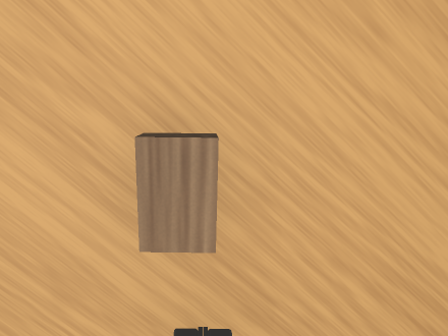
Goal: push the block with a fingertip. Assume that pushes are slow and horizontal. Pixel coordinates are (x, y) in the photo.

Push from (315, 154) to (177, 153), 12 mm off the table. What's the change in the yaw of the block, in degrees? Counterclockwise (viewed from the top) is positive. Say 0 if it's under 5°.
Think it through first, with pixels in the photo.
In the photo, it goes mostly left.
The center of mass is at (178, 191).
The push's line passes above the center of mass.
Pushing left, above the center of mass, turns it counterclockwise.
Answer: 41
